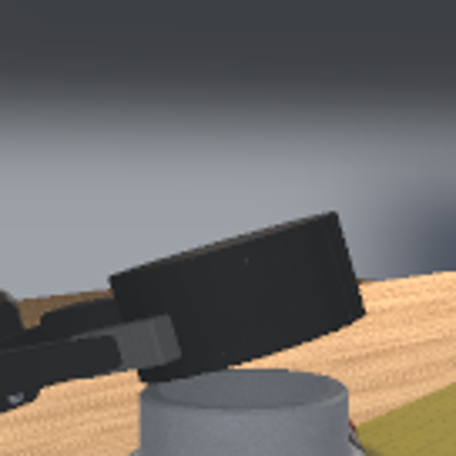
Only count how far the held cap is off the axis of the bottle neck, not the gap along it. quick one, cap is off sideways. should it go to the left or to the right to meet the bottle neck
to the left

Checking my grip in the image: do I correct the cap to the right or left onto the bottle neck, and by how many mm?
Left, 2.2 mm

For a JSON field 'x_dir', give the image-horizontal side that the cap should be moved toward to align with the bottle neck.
left

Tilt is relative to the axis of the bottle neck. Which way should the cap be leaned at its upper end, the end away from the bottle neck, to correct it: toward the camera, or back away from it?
Toward the camera

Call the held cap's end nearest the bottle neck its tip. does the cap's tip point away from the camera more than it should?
no

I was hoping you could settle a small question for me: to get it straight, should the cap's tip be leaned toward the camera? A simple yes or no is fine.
No

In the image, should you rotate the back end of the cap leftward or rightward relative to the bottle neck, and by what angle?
Rightward, 17°

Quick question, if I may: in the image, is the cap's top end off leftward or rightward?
It is off 17° leftward.

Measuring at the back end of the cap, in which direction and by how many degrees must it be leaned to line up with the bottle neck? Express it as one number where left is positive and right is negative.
-17°
